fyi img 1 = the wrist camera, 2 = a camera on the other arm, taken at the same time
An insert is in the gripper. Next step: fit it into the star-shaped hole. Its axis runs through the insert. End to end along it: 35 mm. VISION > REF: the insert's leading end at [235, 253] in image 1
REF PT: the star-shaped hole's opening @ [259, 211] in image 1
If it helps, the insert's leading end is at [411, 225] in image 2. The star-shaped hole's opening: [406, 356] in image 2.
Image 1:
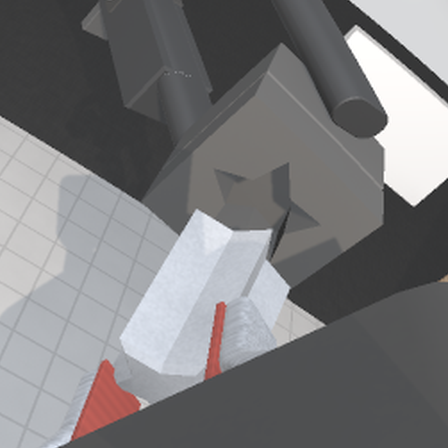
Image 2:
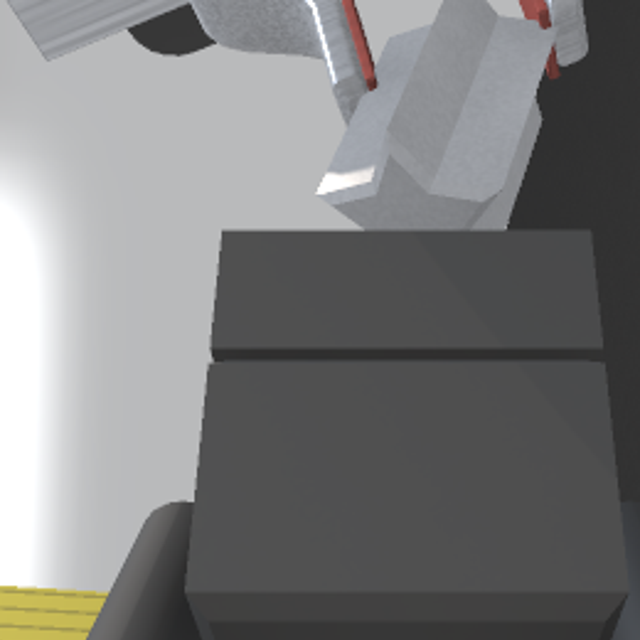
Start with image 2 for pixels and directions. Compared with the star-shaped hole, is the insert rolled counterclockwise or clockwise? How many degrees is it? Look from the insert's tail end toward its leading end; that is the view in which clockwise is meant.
clockwise, 15°
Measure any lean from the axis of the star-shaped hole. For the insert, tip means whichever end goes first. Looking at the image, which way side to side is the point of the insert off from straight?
Left
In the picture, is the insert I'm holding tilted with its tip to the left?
Yes
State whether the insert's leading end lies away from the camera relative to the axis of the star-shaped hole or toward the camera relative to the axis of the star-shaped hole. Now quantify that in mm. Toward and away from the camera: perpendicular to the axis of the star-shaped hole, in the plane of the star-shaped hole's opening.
toward, 2 mm
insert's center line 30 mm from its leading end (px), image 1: [174, 370]
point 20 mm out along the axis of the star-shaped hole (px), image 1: [243, 259]
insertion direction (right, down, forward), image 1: [0.23, -0.67, 0.71]
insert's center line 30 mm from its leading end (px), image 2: [471, 74]
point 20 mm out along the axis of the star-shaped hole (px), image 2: [406, 230]
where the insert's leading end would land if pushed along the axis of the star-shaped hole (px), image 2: [411, 345]
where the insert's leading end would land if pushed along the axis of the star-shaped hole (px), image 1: [251, 207]
